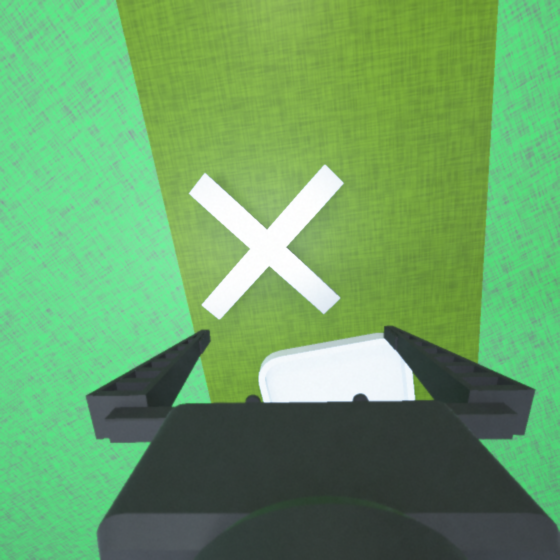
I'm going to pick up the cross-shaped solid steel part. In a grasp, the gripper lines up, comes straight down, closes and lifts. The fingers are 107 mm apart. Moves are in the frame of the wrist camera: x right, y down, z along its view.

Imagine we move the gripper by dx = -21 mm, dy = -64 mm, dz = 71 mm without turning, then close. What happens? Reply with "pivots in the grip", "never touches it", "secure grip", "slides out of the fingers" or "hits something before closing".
secure grip
